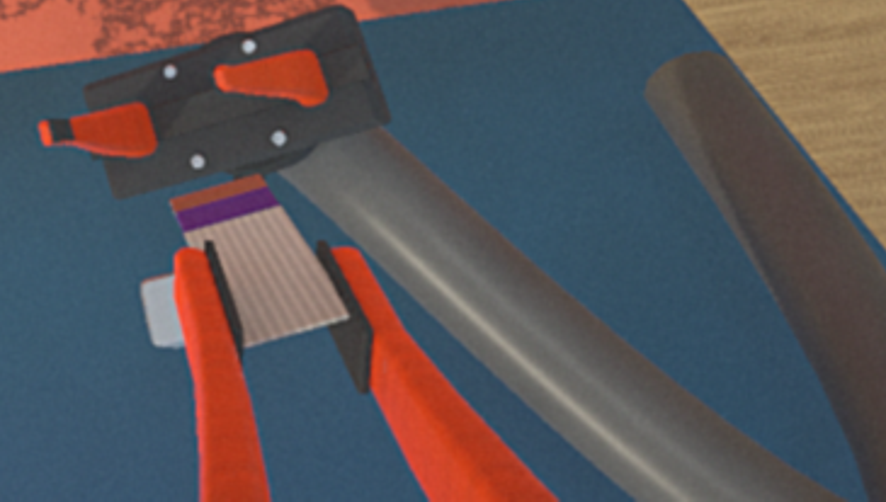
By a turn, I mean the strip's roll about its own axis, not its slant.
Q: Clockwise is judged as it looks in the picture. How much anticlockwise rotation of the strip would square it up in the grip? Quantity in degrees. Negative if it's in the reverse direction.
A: -15
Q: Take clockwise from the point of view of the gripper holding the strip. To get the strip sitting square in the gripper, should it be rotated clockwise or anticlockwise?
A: clockwise
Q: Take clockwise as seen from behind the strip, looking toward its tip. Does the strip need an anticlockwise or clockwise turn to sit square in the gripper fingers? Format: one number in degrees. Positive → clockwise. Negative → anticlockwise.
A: 15
